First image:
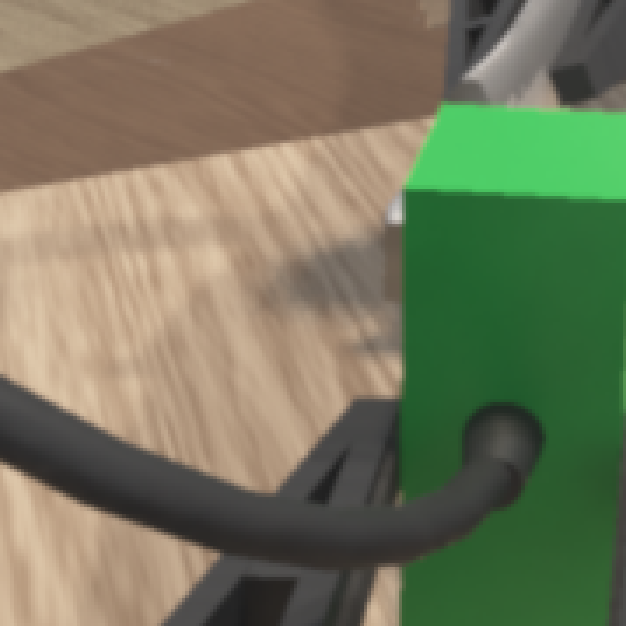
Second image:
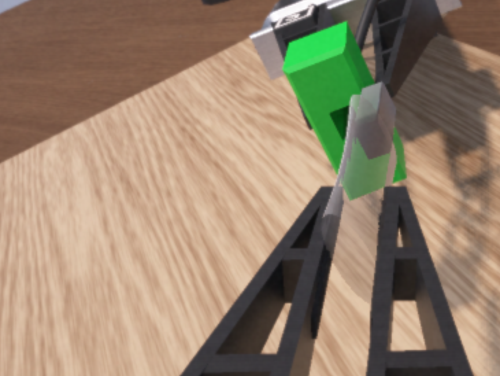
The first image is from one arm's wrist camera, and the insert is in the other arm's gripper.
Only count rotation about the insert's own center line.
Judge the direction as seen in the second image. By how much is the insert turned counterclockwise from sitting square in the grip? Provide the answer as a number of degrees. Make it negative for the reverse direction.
+23

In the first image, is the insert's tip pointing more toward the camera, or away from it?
toward

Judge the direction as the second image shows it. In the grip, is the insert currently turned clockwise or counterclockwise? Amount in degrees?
23 degrees counterclockwise

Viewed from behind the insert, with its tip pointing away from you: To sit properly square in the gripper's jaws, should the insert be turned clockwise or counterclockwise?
clockwise

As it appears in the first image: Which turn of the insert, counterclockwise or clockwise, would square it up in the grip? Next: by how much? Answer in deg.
23 degrees counterclockwise
